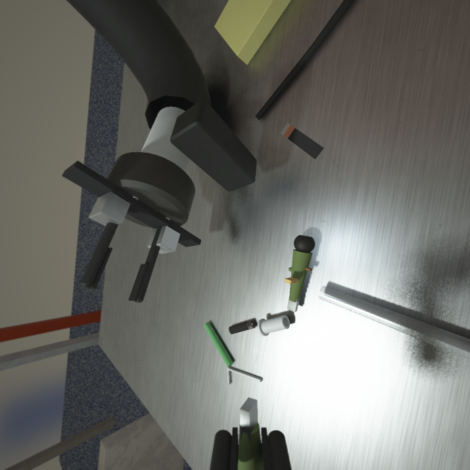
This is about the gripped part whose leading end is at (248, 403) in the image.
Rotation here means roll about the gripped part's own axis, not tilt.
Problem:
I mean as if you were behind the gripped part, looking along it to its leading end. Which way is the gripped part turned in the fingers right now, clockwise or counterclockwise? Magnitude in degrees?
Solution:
26 degrees counterclockwise

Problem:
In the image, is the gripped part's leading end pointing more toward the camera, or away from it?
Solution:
Toward
